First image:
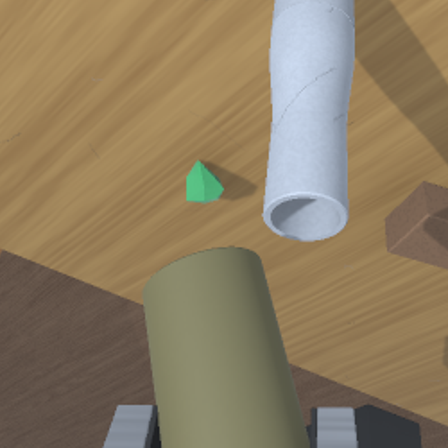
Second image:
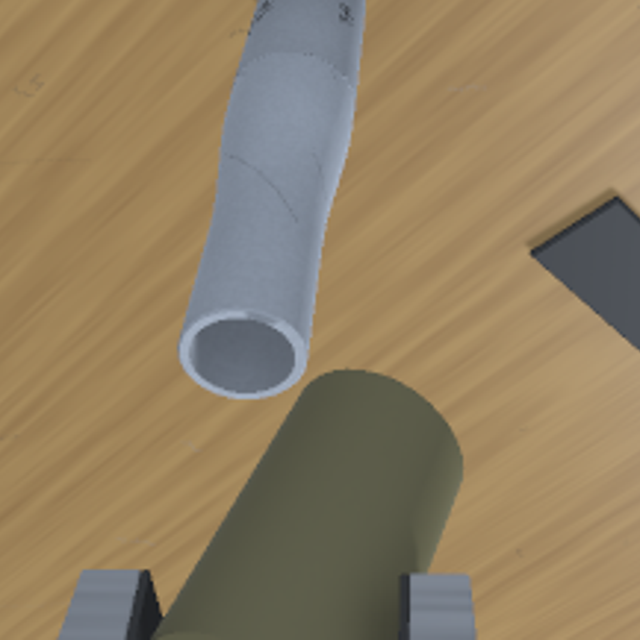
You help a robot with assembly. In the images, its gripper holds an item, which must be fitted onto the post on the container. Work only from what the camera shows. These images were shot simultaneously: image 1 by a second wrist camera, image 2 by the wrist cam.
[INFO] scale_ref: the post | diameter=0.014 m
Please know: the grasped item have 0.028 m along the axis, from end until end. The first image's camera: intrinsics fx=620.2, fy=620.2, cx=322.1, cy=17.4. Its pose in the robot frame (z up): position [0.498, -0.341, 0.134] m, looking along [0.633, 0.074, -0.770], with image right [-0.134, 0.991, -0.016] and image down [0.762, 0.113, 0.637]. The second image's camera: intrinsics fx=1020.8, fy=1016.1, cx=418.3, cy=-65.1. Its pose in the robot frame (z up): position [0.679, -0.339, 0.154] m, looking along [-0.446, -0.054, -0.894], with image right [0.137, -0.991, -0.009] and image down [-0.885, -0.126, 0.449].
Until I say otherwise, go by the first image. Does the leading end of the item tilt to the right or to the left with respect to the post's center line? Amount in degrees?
20 degrees left
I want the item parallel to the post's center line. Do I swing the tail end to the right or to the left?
Left
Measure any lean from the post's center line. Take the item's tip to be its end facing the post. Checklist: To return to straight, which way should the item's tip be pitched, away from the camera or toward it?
The tip should be pitched 4° away from the camera.
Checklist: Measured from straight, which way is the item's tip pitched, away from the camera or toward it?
The tip is pitched 4° toward the camera.
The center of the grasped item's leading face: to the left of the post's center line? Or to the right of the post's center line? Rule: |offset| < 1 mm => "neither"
Left
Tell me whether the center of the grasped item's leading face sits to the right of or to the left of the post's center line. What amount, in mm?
14.9 mm left
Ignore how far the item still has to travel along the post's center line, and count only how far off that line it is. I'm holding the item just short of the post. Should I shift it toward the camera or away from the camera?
I should shift it toward the camera.
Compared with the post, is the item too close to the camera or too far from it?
Too far
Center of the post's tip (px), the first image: (305, 218)
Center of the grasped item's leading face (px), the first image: (203, 276)
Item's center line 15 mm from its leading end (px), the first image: (224, 383)
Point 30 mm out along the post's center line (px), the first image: (296, 430)
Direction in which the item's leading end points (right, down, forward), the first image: [-0.31, -0.68, 0.66]
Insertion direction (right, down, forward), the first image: [0.02, -0.64, 0.77]
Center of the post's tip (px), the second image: (242, 356)
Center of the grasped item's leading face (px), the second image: (378, 441)
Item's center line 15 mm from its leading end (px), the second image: (312, 575)
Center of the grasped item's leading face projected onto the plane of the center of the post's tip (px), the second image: (382, 357)
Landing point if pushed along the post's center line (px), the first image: (213, 217)
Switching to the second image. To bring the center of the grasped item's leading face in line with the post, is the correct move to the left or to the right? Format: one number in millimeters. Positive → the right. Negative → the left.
-14.9
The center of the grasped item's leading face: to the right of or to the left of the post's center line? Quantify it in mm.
14.9 mm right
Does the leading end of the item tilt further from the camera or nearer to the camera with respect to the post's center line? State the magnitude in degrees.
4 degrees further
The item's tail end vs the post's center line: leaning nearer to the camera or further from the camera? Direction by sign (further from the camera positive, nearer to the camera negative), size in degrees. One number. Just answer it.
-4
